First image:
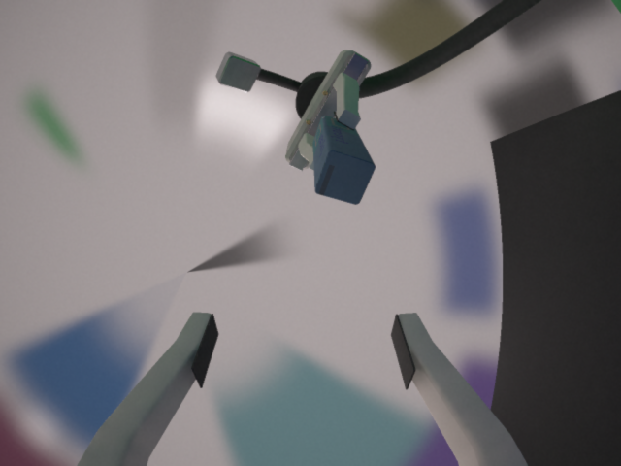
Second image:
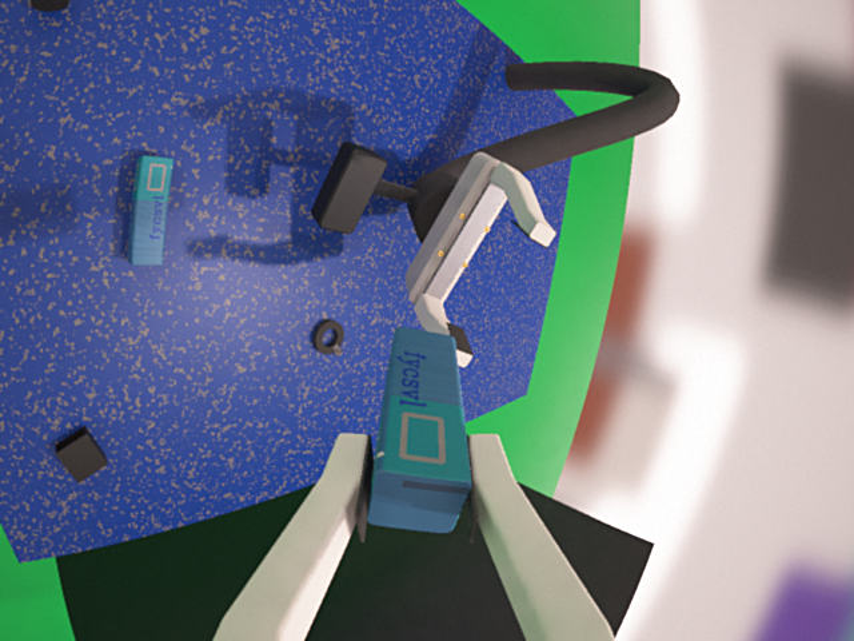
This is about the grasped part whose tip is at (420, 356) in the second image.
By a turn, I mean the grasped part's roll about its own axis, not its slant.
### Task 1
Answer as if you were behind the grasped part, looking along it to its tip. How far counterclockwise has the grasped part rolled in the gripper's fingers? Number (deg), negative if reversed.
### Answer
-11
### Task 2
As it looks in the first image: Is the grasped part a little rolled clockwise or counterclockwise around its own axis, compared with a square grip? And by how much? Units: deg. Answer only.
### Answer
11° counterclockwise
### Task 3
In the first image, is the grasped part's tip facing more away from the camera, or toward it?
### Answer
Toward
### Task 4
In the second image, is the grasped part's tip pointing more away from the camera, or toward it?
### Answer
Away
